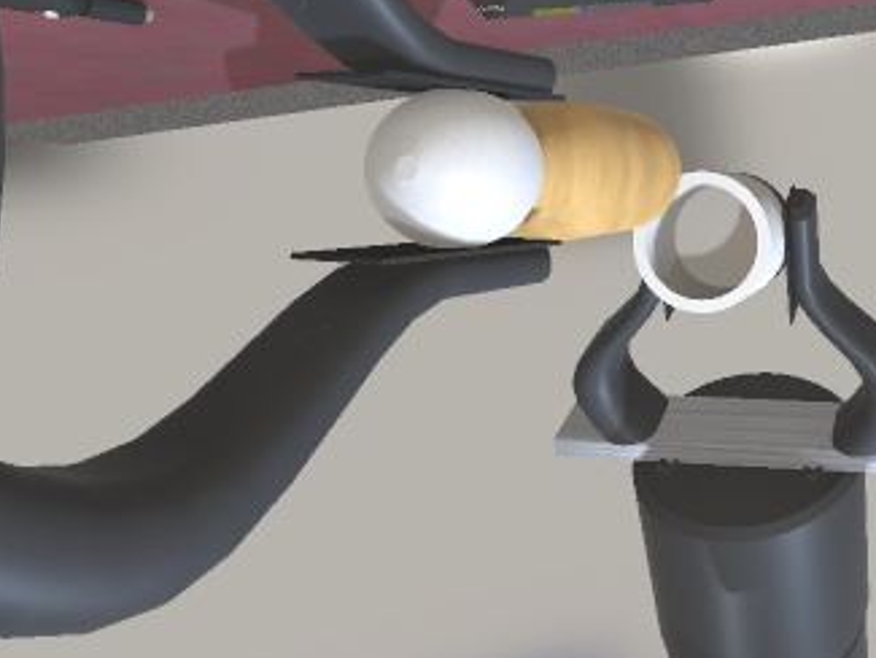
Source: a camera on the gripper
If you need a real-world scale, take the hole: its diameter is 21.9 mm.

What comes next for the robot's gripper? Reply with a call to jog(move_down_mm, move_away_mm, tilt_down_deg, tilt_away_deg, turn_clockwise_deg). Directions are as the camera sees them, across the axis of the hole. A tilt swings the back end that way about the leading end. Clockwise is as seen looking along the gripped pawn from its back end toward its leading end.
jog(14.7, -10.1, 0, 0, 0)

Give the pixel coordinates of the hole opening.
(701, 242)

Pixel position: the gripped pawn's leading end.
(624, 170)

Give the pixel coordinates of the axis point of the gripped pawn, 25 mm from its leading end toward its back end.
(562, 169)

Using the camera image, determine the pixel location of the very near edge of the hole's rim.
(757, 235)

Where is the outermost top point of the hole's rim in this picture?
(695, 184)

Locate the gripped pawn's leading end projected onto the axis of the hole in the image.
(687, 246)

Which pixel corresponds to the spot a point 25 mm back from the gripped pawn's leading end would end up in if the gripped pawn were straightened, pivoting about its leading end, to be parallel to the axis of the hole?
(562, 169)

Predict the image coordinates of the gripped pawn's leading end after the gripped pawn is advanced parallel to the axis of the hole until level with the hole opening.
(641, 171)
